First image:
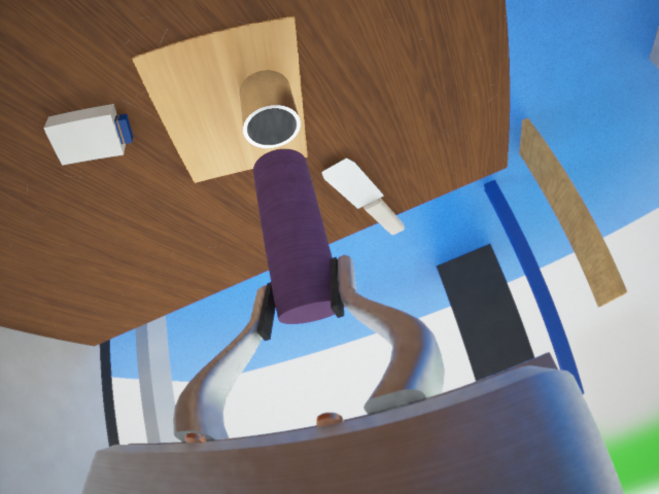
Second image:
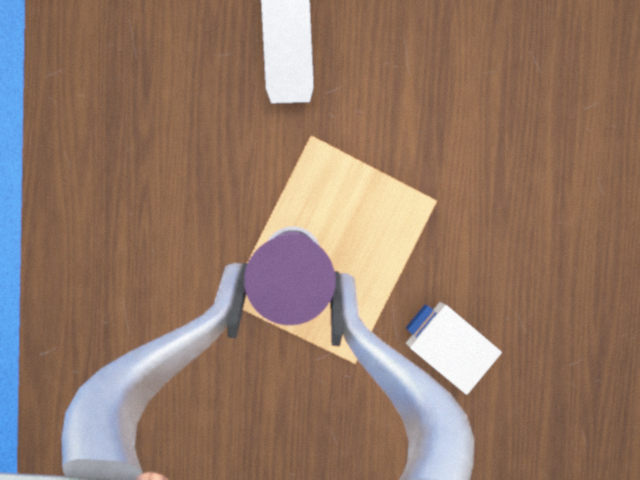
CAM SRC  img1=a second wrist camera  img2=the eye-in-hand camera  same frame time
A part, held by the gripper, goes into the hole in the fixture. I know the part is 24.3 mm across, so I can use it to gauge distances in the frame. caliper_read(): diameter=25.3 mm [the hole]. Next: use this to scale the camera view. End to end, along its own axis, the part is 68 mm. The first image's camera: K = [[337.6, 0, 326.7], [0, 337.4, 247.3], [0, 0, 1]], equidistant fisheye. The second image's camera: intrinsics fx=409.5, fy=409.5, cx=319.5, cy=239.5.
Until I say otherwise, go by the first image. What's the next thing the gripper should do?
It's lined up and straight, so push it straight in.
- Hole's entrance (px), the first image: (272, 127)
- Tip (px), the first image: (280, 167)
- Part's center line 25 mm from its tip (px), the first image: (289, 213)
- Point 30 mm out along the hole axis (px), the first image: (281, 172)
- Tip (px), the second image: (292, 259)
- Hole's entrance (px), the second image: (292, 255)
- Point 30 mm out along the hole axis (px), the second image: (292, 260)
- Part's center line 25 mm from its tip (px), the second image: (291, 265)
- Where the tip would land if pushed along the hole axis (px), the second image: (292, 255)
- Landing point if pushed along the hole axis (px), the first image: (272, 127)
